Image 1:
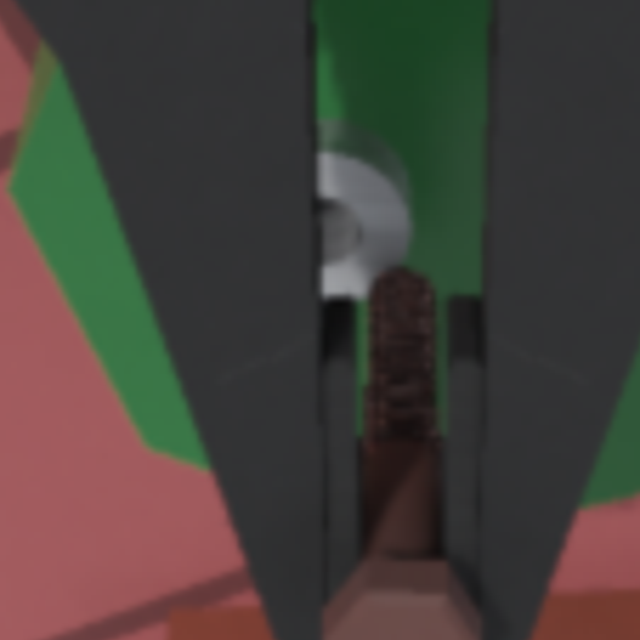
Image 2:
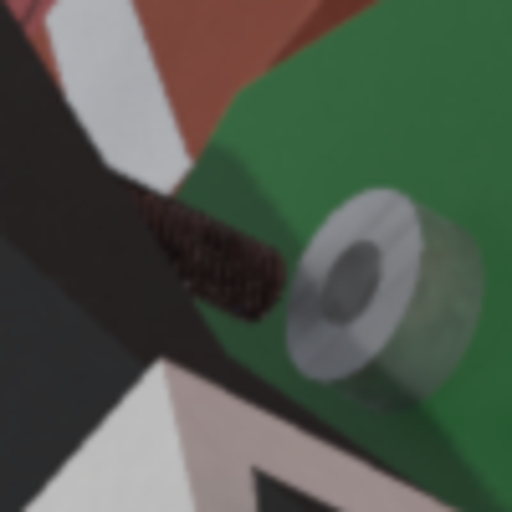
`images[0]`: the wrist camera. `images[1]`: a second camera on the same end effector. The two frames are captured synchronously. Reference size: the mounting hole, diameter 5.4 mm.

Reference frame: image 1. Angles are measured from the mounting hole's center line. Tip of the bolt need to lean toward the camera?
Yes

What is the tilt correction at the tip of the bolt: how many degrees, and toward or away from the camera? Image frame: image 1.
2.4° toward the camera

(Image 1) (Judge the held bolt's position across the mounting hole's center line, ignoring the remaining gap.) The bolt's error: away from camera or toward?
Away from the camera.

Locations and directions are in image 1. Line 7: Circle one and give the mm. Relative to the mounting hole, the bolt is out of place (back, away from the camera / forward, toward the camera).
Back, away from the camera, 4.1 mm

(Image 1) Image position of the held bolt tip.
(401, 296)

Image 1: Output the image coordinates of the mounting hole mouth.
(322, 231)

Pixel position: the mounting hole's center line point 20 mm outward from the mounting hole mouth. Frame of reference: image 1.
(314, 412)

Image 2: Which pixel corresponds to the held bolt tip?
(262, 287)

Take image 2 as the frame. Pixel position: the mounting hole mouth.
(351, 283)

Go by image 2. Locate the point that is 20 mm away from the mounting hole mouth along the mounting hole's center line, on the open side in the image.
(65, 129)

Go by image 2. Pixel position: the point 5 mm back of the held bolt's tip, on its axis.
(195, 253)

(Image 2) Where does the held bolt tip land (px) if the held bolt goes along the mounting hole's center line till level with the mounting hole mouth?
(280, 296)

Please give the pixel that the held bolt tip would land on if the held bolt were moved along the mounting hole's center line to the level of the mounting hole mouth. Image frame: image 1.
(401, 285)
